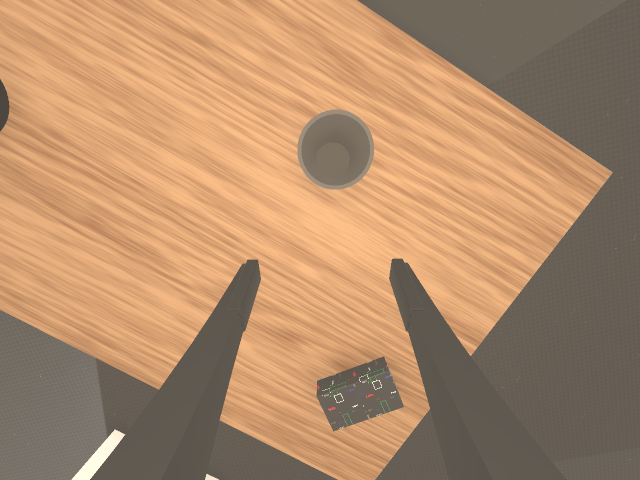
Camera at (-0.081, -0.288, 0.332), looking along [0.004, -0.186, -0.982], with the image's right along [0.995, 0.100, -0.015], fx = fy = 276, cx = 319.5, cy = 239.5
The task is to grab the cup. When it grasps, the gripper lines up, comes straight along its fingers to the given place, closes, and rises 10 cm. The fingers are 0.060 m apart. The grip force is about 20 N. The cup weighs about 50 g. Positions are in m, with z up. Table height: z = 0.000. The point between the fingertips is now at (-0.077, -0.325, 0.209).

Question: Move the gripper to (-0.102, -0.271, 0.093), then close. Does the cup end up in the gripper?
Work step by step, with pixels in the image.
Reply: Open fingertips: (266, 164) and (337, 163)
Their height above the table: 0.093 m
Way in: clear.
Between the pads: nothing. They close 0.006 m short of it.
Answer: No.

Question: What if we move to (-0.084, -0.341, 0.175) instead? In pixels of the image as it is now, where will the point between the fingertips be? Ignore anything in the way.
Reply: (310, 276)

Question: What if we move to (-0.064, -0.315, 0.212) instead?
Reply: (355, 253)

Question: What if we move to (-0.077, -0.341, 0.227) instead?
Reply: (320, 320)

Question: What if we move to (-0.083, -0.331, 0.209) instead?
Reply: (309, 279)
